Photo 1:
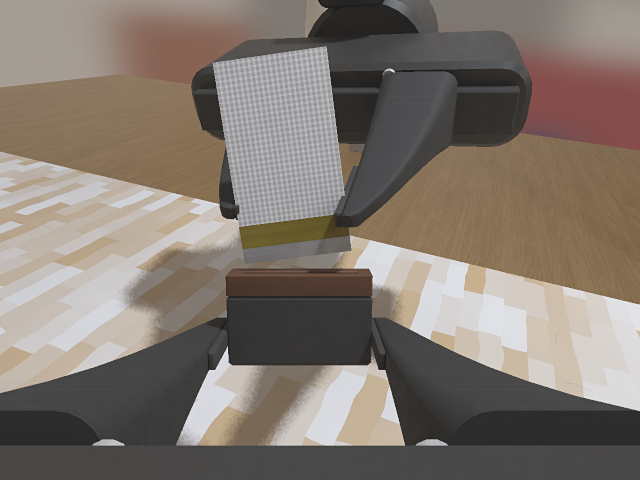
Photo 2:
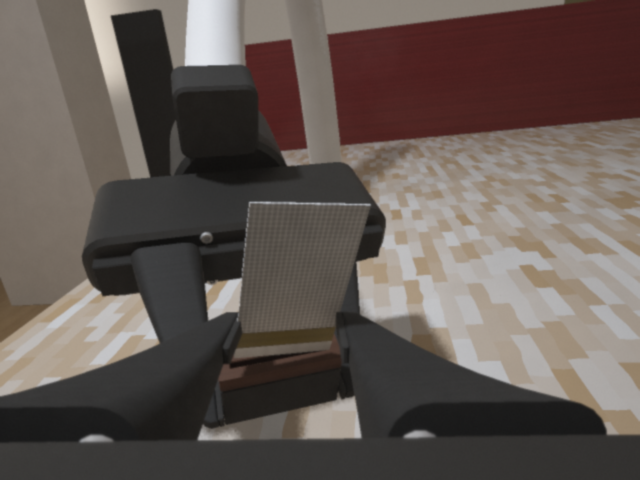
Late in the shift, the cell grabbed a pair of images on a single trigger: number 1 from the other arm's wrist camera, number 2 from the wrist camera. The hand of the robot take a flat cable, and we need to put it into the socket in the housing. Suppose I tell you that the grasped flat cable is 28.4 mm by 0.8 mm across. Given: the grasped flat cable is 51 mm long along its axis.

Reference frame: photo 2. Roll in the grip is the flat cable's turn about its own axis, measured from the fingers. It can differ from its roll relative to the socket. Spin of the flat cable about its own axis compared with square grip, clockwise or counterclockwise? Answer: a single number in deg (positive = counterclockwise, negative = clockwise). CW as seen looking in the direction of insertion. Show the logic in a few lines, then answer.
Across its tip, its midline runs from [235, 357] to [327, 348]
Square in the fingers, that would run from [235, 348] to [329, 357]
So it's rolled about 14° counterclockwise
Final answer: 14

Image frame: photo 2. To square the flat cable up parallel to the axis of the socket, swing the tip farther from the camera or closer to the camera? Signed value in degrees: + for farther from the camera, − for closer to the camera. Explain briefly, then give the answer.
If it were straight, the flat cable would be seen about 38° from end-on
It's seen about 40° from end-on
Its rear end leans 40 - 38 = 2° farther from the camera, so its tip points closer to the camera
Final answer: 2

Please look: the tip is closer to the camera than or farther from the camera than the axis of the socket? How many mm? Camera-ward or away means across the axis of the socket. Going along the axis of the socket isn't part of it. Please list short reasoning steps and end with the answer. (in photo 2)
Photo 2: tip at [283, 352], socket at [279, 355]
Photo 1: tip at [298, 257], socket at [299, 272]
Let g be the gap along the axis, d the offset away from photo 2's camera, and s the offset to the right in photo 2
s ≈ 0.9 mm
In photo 2 it looks 0.8 mm out along the axis: 0.61 g + 0.79 d = 0.8
In photo 1 it looks 4.0 mm out along the axis: 0.97 g - 0.22 d + 0.06 s = 4.0
Solving: g = 3.7 mm, d = -1.8 mm
Final answer: 1.8 mm closer

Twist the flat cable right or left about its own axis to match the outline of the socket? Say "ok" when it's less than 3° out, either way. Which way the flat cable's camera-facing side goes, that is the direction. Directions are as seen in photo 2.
ok

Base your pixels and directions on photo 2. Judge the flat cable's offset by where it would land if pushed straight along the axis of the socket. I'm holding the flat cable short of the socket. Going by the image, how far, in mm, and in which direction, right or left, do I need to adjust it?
0.9 mm, left
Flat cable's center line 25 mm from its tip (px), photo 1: [284, 161]
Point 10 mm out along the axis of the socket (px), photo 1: [299, 234]
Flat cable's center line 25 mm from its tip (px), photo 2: [295, 289]
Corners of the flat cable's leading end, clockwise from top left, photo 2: [235, 355], [327, 347], [328, 349], [235, 358]
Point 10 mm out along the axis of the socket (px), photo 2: [279, 333]
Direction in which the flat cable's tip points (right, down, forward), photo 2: [-0.18, 0.80, 0.57]
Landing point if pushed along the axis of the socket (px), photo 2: [283, 360]
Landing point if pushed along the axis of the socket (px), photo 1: [298, 270]
